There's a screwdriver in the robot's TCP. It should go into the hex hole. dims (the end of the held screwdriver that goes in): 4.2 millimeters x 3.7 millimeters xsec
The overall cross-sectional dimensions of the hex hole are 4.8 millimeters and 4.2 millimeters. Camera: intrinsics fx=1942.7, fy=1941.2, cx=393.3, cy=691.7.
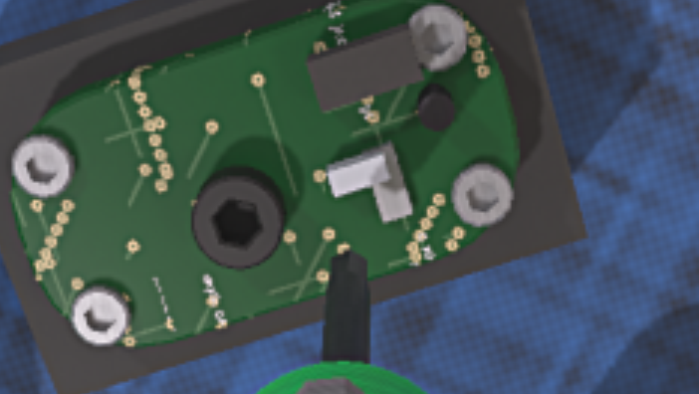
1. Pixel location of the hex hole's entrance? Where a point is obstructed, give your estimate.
[237, 224]

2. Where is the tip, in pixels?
[348, 268]

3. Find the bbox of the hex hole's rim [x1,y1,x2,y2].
[215, 202, 259, 245]

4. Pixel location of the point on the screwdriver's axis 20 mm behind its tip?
[347, 321]

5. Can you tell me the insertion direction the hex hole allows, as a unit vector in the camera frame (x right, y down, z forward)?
[-0.01, -0.44, 0.90]

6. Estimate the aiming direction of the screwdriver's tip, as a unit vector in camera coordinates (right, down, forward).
[-0.01, -0.44, 0.90]

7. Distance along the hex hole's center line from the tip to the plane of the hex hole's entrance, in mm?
Unclear from nearly end-on: roughly 0 to 18 mm. A look from the side would help.

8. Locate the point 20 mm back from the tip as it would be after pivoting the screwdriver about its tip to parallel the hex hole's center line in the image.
[347, 321]

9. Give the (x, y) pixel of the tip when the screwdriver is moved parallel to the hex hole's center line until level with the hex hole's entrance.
[349, 248]

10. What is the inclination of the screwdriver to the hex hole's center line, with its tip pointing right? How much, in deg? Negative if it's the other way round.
0

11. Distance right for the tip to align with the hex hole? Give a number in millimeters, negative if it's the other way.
-11.5

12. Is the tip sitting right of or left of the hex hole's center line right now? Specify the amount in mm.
11.5 mm right

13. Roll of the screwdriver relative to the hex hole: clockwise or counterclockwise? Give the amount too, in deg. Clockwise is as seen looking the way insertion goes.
20° clockwise

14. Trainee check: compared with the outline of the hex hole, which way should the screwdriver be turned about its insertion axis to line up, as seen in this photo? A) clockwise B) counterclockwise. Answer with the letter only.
B

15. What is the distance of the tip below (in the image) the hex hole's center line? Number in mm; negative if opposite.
+2.6

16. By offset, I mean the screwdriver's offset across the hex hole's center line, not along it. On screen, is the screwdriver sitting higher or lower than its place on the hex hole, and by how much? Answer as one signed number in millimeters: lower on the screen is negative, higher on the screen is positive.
-2.6 mm
